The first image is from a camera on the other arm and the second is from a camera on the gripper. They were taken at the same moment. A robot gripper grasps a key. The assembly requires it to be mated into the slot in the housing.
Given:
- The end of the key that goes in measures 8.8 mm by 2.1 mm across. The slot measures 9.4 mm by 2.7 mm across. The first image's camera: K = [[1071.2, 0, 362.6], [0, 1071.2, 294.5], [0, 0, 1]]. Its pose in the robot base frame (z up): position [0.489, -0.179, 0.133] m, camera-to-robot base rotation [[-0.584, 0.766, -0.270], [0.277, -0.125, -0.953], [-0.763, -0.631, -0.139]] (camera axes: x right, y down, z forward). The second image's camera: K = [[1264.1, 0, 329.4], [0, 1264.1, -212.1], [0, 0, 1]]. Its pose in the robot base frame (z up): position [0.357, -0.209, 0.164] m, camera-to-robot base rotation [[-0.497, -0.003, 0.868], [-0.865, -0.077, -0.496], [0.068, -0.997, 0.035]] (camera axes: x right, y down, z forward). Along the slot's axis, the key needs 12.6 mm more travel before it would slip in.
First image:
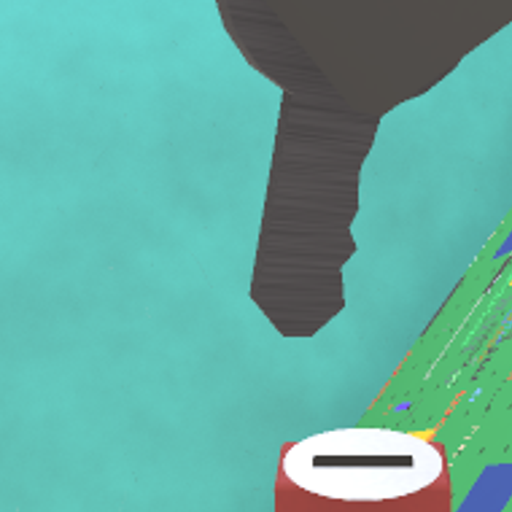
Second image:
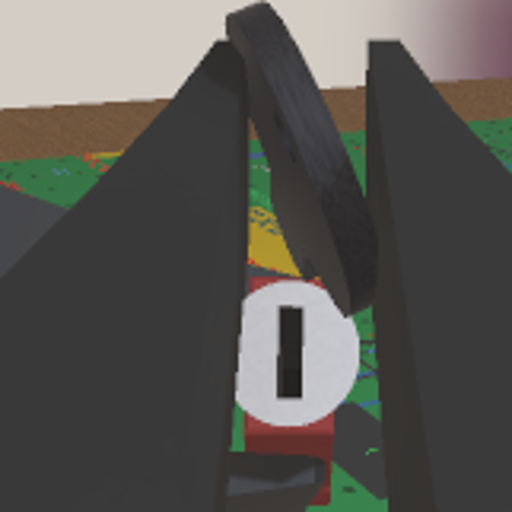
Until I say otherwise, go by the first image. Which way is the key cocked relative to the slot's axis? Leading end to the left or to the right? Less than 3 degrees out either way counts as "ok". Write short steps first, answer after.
Leading end at (293, 332)
20 mm back along its center line: (332, 113)
If it were straight, that would be at (288, 110)
The difference has a component of 43.7 px to the right
At about 11.78 px/mm, that's 43.7 / 11.78 = 3.7 mm
Its rear end leans asin(3.7 / 20) = 11° that way, so its leading end points to the left
Answer: Left

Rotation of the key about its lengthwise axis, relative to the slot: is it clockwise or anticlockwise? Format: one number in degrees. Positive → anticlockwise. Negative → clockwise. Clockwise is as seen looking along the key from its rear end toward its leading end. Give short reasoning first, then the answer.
Across its leading end, its midline runs from (279, 332) to (306, 333)
Matched to the slot, that would run from (278, 330) to (307, 335)
So it's rolled about 25° anticlockwise
Answer: 25

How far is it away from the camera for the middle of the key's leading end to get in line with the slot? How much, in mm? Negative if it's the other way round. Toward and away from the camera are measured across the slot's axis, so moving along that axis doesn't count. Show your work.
The first image: leading end at (293, 332), slot at (363, 462)
The second image: leading end at (297, 244), slot at (290, 351)
Let g be the gap along the axis, d the offset away from the first image's camera, and s the offset to the right in the first image
s ≈ -6.3 mm
In the first image it looks 11.5 mm out along the axis: 0.9 g + 0.45 d + 0.02 s = 11.5
In the second image it looks 1.0 mm across the axis (right is positive): 1.0 d - 0.02 s = 1.0
Solving: g = 12.5 mm, d = 0.9 mm
Answer: -0.9

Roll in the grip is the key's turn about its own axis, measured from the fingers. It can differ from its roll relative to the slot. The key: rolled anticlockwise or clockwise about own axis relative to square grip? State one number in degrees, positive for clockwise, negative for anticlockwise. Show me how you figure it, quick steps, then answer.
Across its leading end, its midline runs from (279, 332) to (306, 333)
Square in the fingers, that would run from (278, 330) to (307, 335)
So it's rolled about 24° anticlockwise
Answer: -24

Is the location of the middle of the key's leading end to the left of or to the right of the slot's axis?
Left

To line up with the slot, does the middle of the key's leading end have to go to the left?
No
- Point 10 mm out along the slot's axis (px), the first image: (363, 362)
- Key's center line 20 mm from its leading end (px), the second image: (299, 196)
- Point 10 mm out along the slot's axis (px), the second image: (289, 317)
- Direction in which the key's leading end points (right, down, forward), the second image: [-0.03, 0.52, 0.85]
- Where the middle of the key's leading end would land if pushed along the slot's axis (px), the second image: (297, 291)
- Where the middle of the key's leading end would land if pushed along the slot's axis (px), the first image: (295, 458)
